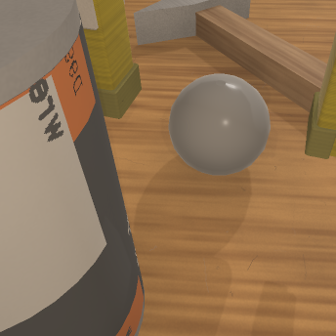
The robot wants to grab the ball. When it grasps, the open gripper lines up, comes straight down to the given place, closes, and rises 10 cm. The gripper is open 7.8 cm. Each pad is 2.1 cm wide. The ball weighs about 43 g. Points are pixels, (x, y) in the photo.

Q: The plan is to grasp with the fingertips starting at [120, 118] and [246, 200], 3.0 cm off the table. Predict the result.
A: It slips out as the fingers close.
